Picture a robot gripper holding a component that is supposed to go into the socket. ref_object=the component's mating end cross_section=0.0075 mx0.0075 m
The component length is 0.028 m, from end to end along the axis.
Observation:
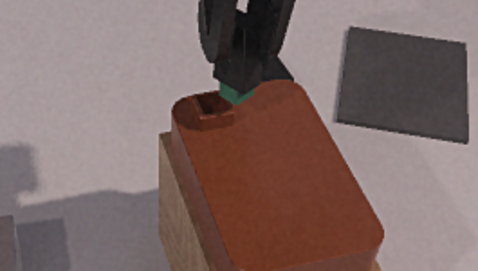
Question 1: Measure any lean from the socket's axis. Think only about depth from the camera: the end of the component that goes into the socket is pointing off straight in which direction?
Toward the camera

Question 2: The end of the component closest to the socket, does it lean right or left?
It leans right.

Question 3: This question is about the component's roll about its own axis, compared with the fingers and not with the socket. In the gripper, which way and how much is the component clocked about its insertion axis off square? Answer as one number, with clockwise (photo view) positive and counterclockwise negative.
-29°

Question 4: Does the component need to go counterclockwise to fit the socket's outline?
No

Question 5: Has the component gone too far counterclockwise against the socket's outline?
Yes

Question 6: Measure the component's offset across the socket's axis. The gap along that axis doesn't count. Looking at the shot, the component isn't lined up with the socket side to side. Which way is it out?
Right

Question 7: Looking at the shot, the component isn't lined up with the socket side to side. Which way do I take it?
Left

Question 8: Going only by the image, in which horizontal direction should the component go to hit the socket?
Leftward
